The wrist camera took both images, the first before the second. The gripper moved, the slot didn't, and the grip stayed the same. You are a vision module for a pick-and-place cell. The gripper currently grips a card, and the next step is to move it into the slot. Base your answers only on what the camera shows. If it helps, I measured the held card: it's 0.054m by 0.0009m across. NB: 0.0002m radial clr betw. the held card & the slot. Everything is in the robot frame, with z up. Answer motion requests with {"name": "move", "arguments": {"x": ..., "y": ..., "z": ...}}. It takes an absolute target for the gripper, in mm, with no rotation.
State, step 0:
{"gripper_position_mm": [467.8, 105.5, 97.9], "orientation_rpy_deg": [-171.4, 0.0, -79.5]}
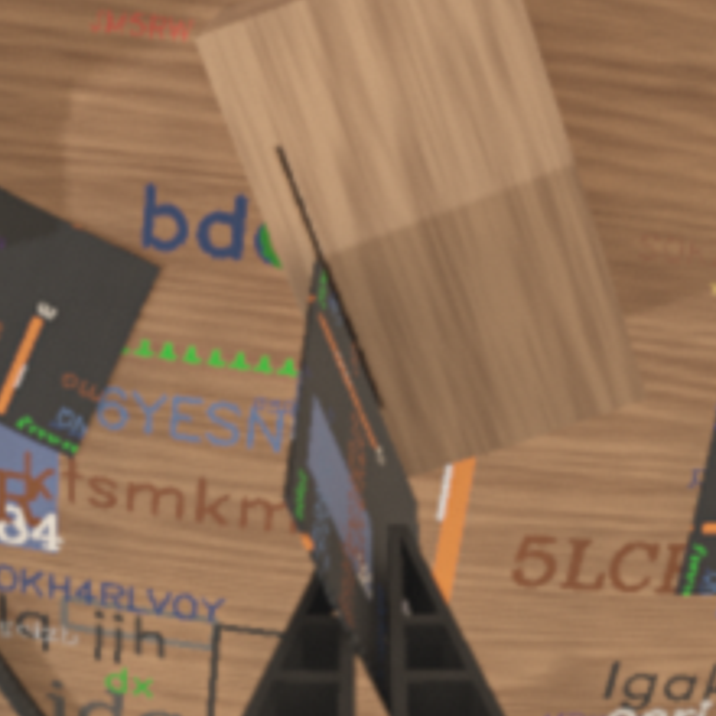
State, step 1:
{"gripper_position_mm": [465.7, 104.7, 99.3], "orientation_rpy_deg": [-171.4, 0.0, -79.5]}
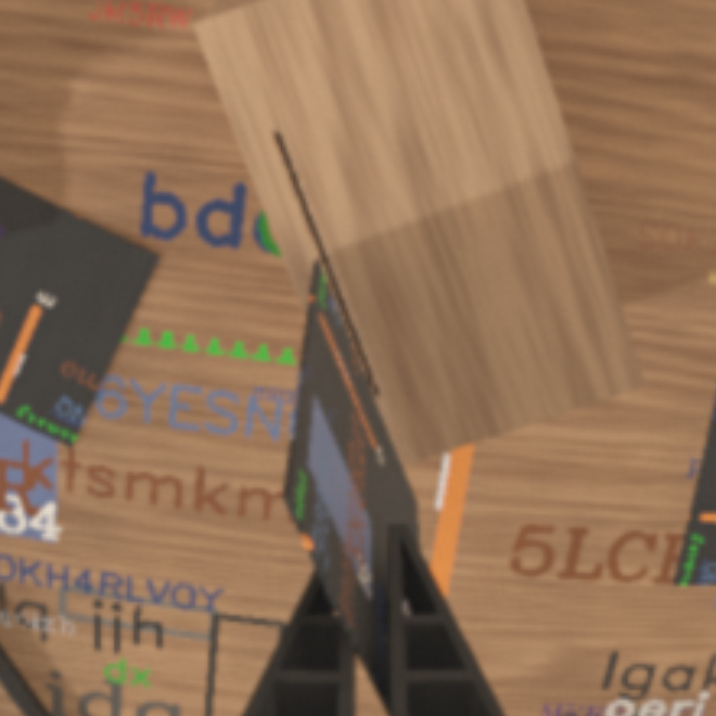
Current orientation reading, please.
[-171.4, 0.0, -79.5]

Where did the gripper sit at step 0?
[467.8, 105.5, 97.9]
